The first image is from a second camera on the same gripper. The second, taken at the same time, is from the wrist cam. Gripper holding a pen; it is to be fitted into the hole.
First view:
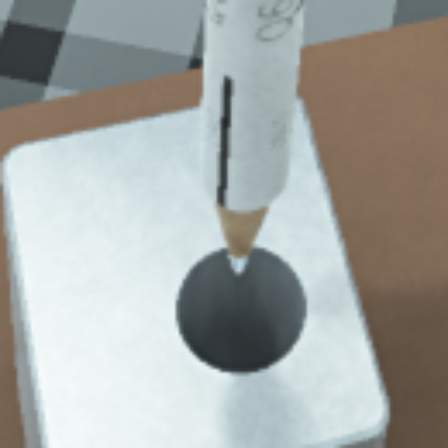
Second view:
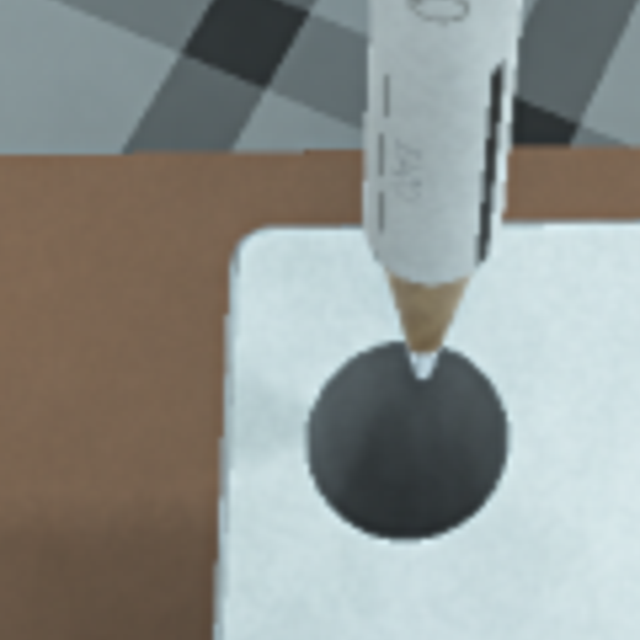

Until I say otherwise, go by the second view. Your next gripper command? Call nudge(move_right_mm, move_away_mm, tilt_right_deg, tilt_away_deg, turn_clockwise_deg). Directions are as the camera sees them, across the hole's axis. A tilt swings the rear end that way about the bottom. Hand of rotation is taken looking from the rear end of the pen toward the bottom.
nudge(-0.7, -0.2, 0, 0, 0)
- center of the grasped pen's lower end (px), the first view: [237, 269]
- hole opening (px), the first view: [241, 307]
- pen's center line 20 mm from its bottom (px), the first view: [244, 170]
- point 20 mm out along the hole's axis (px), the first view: [247, 213]
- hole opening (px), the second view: [407, 438]
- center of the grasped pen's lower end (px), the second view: [422, 373]
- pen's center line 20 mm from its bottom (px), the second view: [432, 219]
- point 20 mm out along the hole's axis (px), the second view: [416, 292]
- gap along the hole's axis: 9 mm
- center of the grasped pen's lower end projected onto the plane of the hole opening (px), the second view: [417, 436]
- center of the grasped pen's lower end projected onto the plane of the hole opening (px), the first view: [235, 310]
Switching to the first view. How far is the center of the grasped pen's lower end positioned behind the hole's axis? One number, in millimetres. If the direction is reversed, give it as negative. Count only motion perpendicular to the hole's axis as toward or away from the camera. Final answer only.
0
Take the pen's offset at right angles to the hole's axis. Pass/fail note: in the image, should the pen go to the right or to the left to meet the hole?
To the right
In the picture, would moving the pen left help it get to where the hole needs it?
No
